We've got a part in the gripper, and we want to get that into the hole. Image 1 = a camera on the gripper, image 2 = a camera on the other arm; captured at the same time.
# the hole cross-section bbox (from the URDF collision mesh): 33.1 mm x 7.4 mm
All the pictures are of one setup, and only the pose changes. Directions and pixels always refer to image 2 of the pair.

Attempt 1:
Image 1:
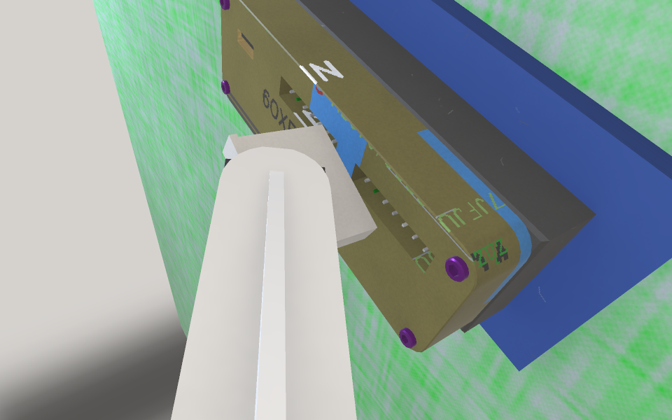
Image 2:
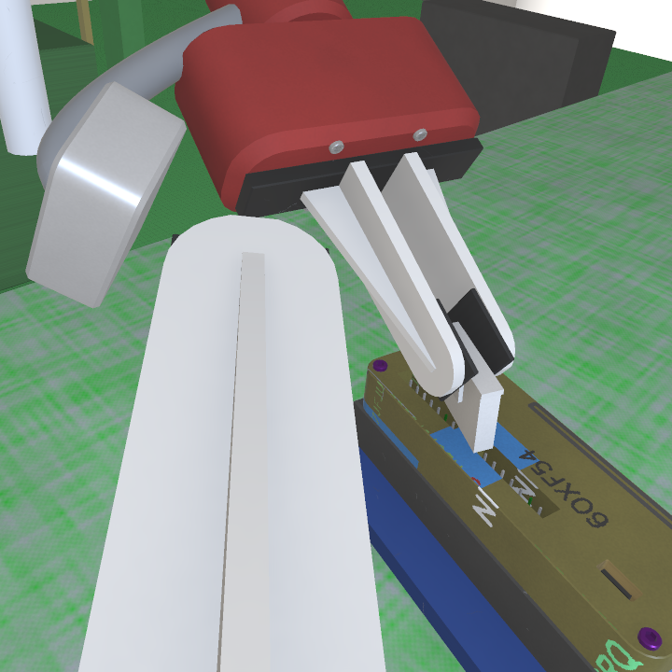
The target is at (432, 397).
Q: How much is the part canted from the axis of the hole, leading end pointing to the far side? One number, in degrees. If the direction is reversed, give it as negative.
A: 5

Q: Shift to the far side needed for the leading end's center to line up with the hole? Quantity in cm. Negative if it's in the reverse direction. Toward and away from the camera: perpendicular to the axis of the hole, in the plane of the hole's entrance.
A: 1.0

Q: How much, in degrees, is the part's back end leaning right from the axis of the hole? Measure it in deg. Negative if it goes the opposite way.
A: -5

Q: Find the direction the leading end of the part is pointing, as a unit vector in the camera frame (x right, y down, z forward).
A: [0.05, 0.77, 0.64]

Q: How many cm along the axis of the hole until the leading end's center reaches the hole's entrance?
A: 0.3 cm

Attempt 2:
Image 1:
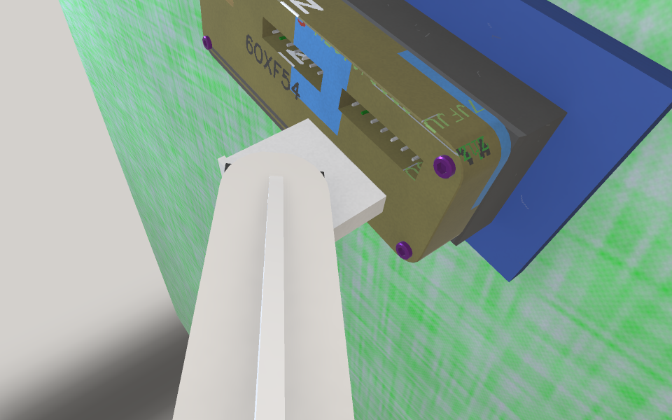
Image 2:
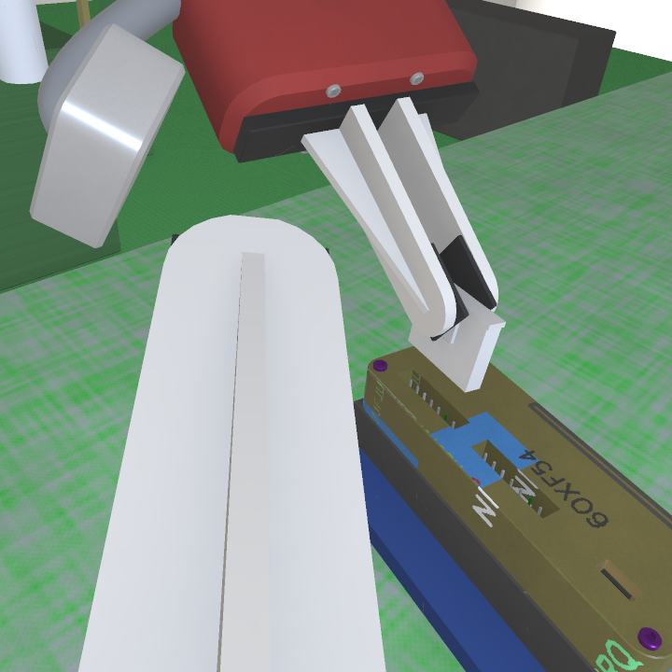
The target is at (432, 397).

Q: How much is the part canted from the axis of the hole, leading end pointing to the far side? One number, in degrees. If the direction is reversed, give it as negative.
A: -5

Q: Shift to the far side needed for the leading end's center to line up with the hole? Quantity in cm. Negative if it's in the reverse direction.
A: -0.4

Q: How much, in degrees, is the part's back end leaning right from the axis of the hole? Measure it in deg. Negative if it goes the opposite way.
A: 5

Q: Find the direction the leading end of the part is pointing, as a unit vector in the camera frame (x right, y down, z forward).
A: [-0.17, 0.83, 0.52]

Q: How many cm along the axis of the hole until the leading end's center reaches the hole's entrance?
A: 1.2 cm
